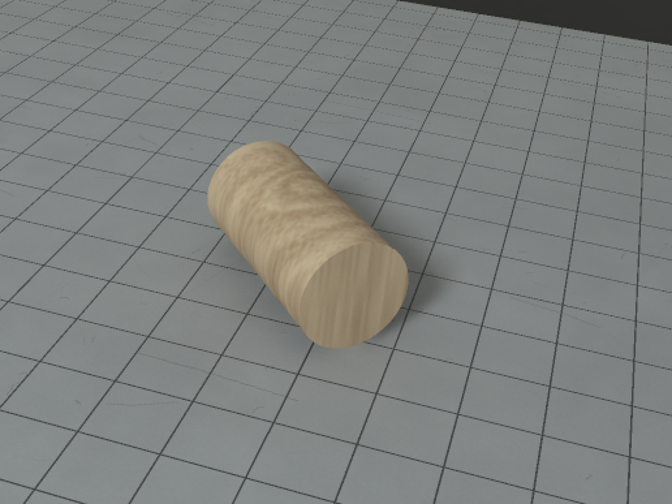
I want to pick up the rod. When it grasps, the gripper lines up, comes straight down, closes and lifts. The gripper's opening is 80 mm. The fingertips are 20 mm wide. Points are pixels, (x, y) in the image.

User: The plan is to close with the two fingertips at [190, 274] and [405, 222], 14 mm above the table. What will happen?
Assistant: It's held firmly, and lifts cleanly.
